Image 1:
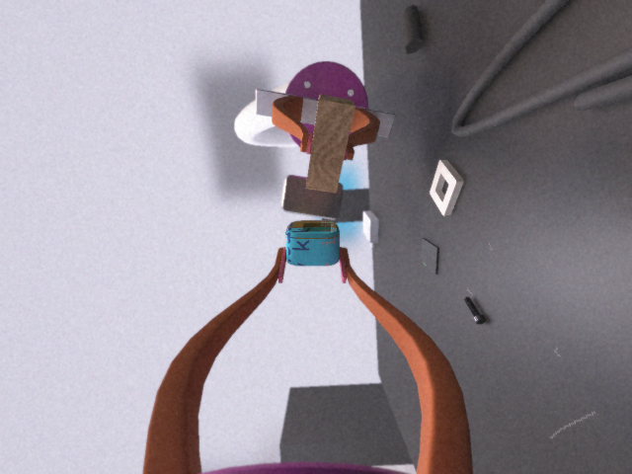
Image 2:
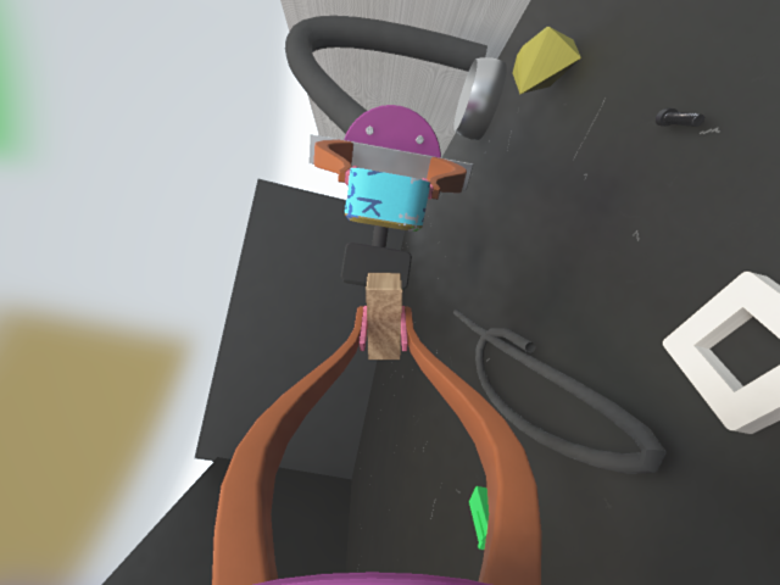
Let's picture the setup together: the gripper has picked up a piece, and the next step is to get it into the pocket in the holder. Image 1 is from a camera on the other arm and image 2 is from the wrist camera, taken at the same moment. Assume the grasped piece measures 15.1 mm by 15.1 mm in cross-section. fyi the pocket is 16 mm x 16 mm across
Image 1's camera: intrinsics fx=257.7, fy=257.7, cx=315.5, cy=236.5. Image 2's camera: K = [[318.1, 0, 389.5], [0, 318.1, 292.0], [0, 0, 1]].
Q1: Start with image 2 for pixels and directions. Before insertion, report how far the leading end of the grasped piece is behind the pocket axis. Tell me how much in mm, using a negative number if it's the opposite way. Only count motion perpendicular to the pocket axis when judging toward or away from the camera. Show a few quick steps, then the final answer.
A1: Tip at x=384, y=280, pocket at x=389, y=225
Gap along the axis ≈ 24.2 mm
Pushed straight in, it lands at x=393, y=225
Its miss has a component of 0.9 px away from the viewer
Scale that way ≈ 0.15 px/mm
Offset = 0.9 / 0.15 = 6.0 mm
=> 6.0

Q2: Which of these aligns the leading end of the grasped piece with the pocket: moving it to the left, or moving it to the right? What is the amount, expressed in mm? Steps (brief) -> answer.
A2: Tip at x=384, y=280, pocket at x=389, y=225
Gap along the axis ≈ 24.2 mm
Pushed straight in, it lands at x=393, y=225
Its miss has a component of 3.8 px to the right
Scale that way ≈ 2.44 px/mm
Offset = 3.8 / 2.44 = 1.6 mm
=> left, 1.6 mm

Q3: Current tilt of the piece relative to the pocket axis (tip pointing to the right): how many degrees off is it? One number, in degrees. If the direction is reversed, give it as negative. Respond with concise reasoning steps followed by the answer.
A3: Tip at x=384, y=280
30 mm back along its center line: x=384, y=334
If it were straight, that would be at x=374, y=342
The difference has a component of 9.3 px to the right
At about 2.1 px/mm, that's 9.3 / 2.1 = 4.4 mm
Its back end leans asin(4.4 / 30) = 8° that way, so its tip points to the left
=> -8

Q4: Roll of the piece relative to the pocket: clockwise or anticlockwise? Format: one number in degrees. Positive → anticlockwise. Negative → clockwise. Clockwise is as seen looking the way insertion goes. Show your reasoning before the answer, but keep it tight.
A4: Across its tip, its midline runs from x=368, y=280 to x=400, y=280
Matched to the pocket, that would run from x=368, y=280 to x=400, y=280
So it's rolled about 0°
=> 0

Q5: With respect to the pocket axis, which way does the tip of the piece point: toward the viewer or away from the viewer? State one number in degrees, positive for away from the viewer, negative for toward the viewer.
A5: -15

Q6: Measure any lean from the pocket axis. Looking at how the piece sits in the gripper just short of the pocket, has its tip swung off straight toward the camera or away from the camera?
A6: Its tip has swung 15° toward the camera.

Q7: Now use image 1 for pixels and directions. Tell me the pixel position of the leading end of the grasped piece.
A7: x=321, y=185

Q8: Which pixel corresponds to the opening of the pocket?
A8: x=317, y=227

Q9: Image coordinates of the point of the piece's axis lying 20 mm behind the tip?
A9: x=328, y=145

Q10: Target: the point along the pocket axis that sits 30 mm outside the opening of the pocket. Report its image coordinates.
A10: x=317, y=172

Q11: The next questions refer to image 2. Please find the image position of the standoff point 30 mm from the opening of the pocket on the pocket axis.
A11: x=378, y=296

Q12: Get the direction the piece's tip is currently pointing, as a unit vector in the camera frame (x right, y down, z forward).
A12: [0.01, -0.86, -0.50]

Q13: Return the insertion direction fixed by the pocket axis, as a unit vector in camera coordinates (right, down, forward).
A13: [0.16, -0.95, -0.26]

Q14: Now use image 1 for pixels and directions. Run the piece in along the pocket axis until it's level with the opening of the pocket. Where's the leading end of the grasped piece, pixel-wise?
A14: x=320, y=230

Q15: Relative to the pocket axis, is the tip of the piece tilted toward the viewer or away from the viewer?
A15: away

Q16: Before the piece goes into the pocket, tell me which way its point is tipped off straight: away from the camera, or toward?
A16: Away
